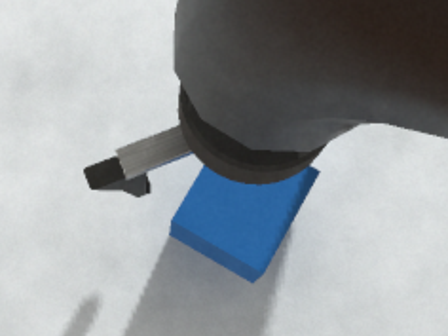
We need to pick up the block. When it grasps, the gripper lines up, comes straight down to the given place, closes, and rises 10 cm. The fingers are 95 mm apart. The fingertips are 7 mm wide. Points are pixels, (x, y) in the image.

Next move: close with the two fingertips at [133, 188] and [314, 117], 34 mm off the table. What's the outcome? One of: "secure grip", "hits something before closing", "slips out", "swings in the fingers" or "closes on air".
slips out
